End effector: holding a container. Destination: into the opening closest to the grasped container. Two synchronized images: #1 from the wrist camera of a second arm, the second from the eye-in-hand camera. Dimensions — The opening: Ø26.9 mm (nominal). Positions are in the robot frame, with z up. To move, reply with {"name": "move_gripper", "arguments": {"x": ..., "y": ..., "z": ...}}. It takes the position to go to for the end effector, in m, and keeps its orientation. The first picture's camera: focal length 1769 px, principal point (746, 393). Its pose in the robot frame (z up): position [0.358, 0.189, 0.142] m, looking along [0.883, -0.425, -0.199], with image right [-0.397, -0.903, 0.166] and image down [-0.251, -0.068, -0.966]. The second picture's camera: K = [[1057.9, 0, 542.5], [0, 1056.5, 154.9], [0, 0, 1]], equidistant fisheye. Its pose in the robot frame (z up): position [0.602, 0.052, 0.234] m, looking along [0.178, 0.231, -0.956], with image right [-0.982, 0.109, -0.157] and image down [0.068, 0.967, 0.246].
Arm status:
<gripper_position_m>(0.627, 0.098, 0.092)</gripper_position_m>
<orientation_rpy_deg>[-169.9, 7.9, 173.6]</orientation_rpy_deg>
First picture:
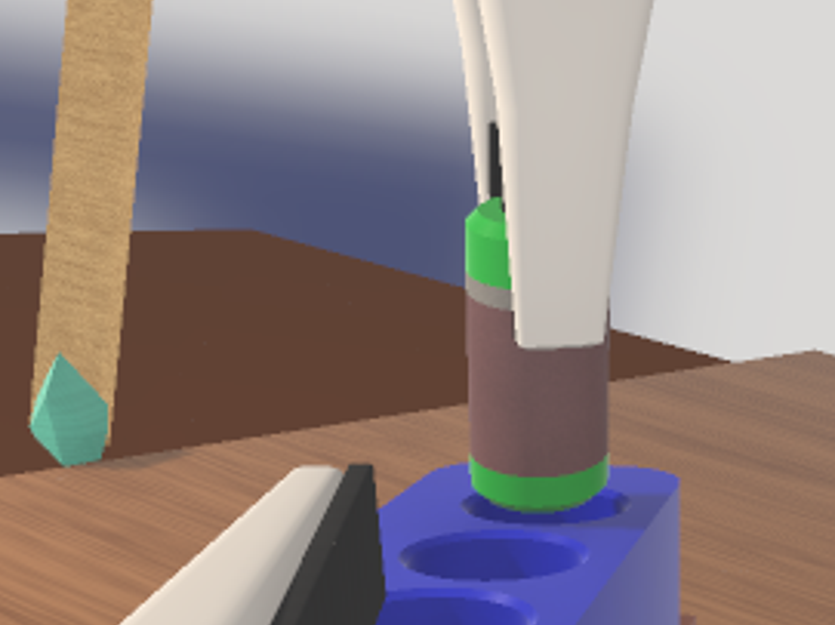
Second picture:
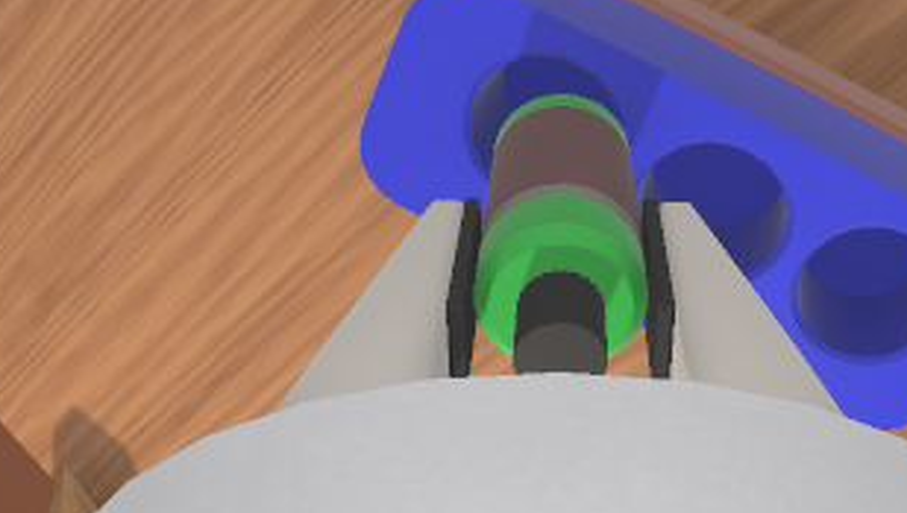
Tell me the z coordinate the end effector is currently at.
0.092 m
